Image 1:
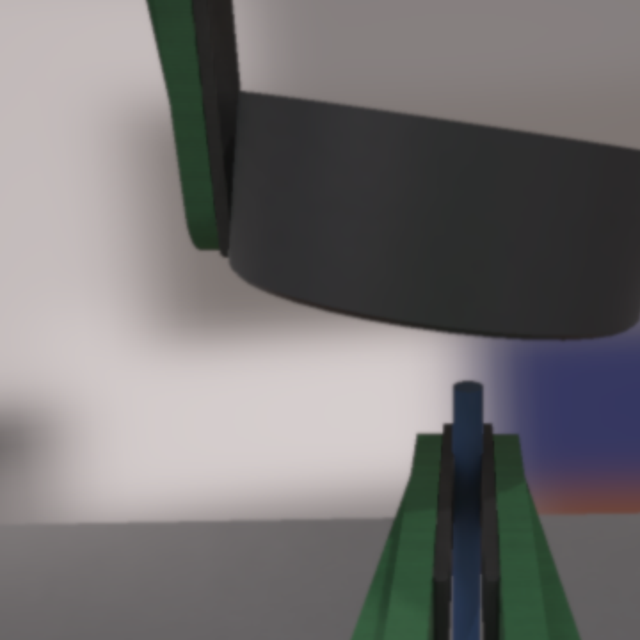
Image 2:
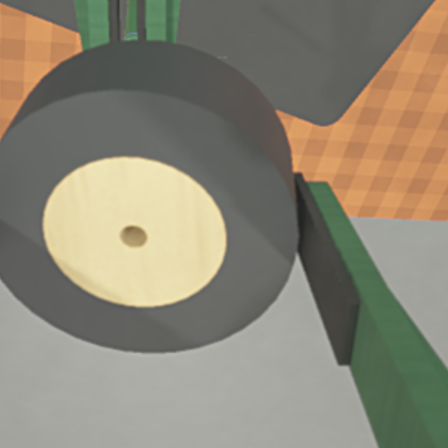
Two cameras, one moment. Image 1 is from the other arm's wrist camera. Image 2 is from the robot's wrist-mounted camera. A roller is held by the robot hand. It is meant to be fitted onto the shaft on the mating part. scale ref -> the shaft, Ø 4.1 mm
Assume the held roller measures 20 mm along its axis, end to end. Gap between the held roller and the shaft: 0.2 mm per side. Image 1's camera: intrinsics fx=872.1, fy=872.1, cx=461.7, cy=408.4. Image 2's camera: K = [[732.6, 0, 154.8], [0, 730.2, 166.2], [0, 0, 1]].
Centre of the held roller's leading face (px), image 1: [436, 289]
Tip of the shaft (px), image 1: [468, 386]
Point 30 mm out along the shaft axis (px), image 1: [469, 149]
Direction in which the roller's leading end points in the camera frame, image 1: [-0.14, 0.94, 0.30]
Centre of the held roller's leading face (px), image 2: [149, 170]
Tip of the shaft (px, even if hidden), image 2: [128, 142]
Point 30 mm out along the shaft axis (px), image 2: [125, 216]
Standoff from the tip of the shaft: 13.1 mm
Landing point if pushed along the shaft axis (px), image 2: [149, 142]
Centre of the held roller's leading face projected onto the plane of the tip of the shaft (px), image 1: [437, 386]

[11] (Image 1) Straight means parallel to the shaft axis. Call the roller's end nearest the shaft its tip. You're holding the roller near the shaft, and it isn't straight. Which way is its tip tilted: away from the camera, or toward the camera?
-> toward

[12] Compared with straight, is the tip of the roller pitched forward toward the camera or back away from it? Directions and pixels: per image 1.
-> The tip is pitched forward toward the camera.

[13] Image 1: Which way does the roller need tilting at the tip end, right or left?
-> Right

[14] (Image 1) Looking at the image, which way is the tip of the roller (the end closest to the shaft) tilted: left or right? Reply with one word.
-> left

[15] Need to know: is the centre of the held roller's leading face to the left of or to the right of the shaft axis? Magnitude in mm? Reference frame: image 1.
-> 4.0 mm left

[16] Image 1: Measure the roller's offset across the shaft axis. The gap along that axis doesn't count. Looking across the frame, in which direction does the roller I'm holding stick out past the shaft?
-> To the left.

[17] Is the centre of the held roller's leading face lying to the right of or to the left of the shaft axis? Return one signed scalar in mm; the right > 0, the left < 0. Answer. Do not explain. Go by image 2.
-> 4.0

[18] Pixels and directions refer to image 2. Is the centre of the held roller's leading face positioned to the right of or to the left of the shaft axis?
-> Right
